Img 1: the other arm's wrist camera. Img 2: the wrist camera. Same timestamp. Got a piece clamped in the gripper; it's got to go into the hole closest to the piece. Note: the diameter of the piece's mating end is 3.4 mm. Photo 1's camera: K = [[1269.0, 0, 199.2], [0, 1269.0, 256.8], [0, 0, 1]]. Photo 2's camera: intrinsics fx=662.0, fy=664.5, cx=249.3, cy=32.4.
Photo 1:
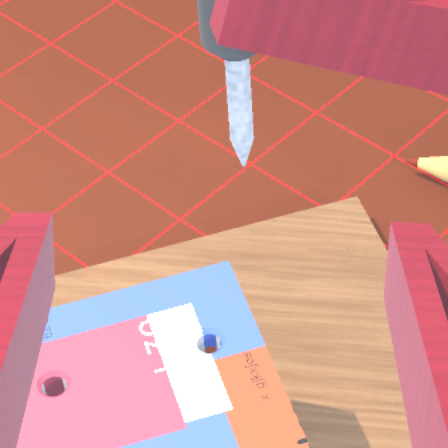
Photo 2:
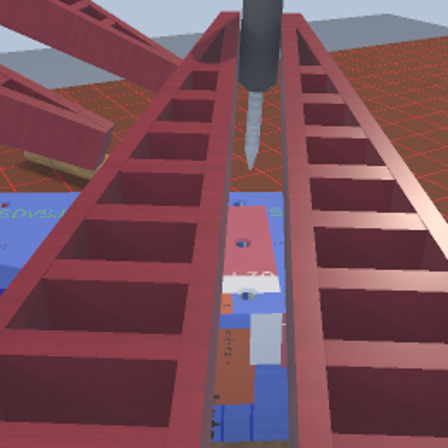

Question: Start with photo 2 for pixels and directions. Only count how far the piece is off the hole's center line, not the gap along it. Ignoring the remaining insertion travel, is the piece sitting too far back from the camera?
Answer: No.

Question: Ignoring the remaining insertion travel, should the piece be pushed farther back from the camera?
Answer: Yes.

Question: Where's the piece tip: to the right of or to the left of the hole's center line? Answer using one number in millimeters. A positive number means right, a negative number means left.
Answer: -0.1

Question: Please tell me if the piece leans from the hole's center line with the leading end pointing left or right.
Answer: Left

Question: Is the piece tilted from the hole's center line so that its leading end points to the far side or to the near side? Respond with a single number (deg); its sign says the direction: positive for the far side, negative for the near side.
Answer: 0
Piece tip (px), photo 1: (243,165)
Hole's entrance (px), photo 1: (208,340)
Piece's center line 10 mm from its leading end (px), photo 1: (240,111)
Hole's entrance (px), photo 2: (247,293)
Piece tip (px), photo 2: (250,169)
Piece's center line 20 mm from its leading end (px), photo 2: (256,91)
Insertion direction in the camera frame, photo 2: [-0.02, 0.98, 0.20]
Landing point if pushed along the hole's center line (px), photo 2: (246,311)
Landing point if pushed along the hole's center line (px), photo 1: (252,331)
